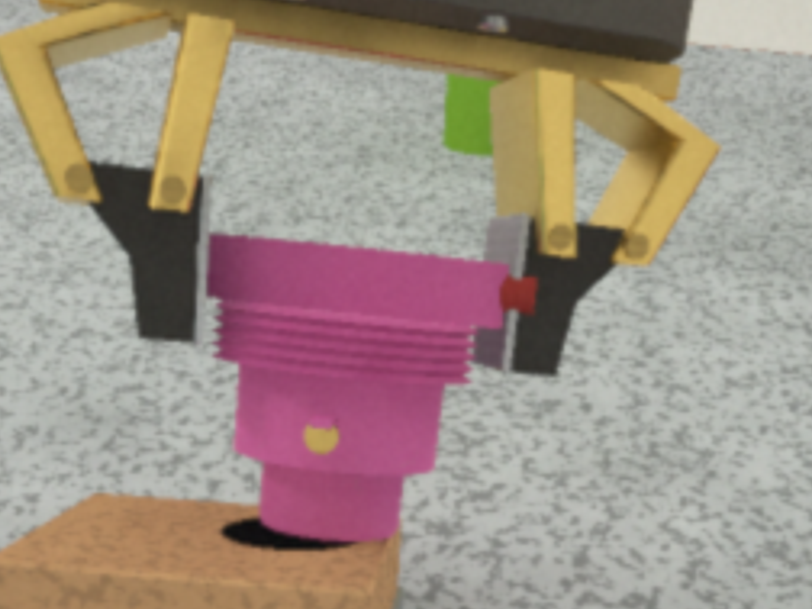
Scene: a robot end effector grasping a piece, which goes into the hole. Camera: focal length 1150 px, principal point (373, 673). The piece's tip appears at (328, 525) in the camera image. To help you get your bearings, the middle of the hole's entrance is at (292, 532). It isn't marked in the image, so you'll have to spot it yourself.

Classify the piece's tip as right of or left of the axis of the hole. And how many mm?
right, 7.2 mm
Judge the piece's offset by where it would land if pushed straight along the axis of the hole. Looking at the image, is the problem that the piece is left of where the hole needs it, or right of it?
It's right of it.
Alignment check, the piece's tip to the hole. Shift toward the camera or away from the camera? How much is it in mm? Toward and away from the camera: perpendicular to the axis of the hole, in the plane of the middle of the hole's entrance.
Hard to tell from this view: somewhere between 11.0 mm toward and 1.0 mm away. I'd look again from closer, or from another side.
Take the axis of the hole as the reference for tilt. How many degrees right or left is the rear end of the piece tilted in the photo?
3° right.
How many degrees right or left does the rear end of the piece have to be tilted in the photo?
3° left.
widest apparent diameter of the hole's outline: 143 px
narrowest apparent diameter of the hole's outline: 35 px
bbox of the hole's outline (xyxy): [220, 515, 363, 551]
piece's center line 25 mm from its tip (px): (340, 397)
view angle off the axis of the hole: 76°
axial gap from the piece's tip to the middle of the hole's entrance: 1.1 mm
